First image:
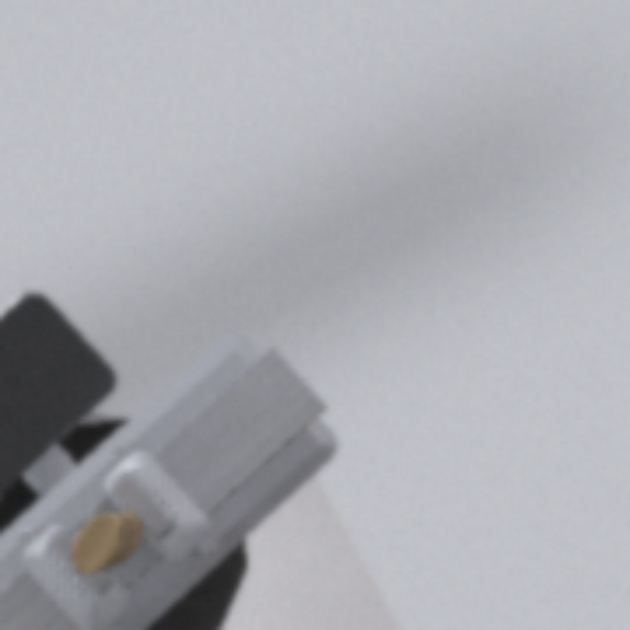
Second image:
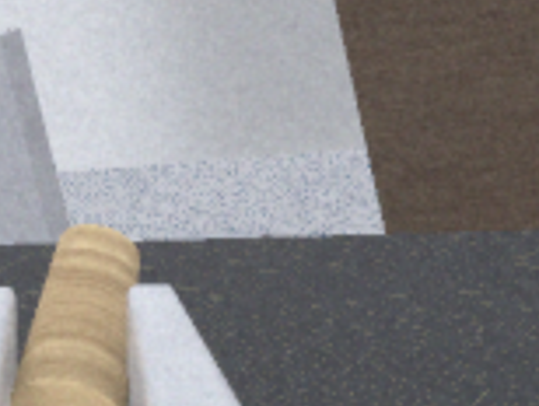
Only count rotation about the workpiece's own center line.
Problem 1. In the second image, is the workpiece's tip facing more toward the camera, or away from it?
Away

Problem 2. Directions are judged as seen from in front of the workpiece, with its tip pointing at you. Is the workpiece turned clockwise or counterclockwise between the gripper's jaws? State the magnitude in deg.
Counterclockwise, 16°

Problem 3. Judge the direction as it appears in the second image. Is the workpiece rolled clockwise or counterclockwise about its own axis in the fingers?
Clockwise
